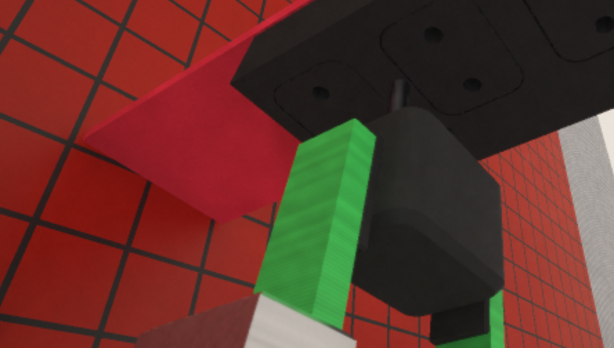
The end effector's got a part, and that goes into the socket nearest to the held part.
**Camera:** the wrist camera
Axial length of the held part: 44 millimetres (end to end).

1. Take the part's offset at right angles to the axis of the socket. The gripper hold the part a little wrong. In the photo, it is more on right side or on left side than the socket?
Left side
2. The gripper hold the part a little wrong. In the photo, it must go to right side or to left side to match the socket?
Right side
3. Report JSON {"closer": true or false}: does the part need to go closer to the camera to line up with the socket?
{"closer": true}
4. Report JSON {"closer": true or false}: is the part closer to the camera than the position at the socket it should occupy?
{"closer": false}
